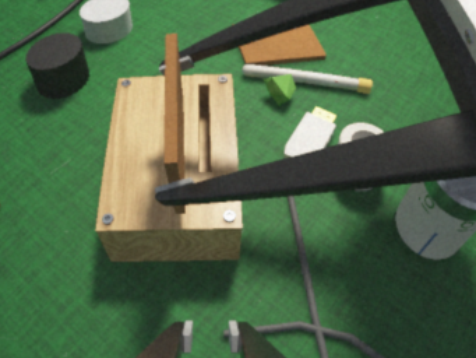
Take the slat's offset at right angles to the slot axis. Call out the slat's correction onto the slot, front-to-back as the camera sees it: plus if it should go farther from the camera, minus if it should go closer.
+28 mm
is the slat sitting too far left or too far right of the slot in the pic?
too far left
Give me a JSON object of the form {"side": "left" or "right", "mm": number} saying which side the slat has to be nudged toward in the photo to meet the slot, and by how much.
{"side": "right", "mm": 13}
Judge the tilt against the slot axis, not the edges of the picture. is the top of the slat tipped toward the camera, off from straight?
yes
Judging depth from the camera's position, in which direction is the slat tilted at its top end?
Toward the camera's position
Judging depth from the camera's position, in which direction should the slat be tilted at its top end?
Away from the camera's position
